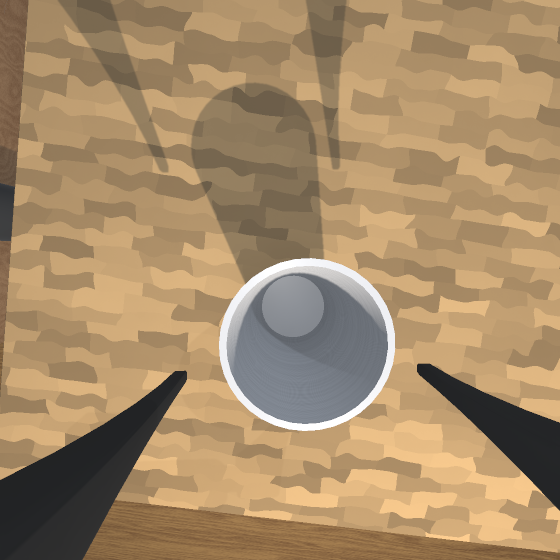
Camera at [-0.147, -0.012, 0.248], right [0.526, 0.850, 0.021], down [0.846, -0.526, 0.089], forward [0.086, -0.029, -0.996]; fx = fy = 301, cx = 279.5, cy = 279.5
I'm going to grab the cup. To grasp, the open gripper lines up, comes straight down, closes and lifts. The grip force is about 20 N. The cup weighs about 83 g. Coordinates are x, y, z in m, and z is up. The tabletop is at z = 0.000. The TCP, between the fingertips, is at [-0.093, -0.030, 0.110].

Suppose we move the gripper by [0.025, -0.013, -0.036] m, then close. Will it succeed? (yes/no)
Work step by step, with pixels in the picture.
Open fingertips: [209, 396] and [391, 390]
Their height above the table: 0.074 m
Way in: clear.
The fingers overlap it by 0.036 m from their tips.
They meet a corner or a slope.
That's too steep for friction to hold.
Answer: no

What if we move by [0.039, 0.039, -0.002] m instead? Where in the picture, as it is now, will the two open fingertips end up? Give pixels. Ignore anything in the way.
[300, 397] and [522, 390]

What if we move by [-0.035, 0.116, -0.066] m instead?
[332, 202] and [494, 199]

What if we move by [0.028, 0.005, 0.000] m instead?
[228, 418] and [454, 410]

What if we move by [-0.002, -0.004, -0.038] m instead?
[197, 349] and [379, 344]

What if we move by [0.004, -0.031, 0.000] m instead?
[137, 416] and [366, 408]

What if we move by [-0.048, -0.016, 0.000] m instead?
[99, 308] and [337, 302]

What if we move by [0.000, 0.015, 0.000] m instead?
[214, 358] and [445, 351]
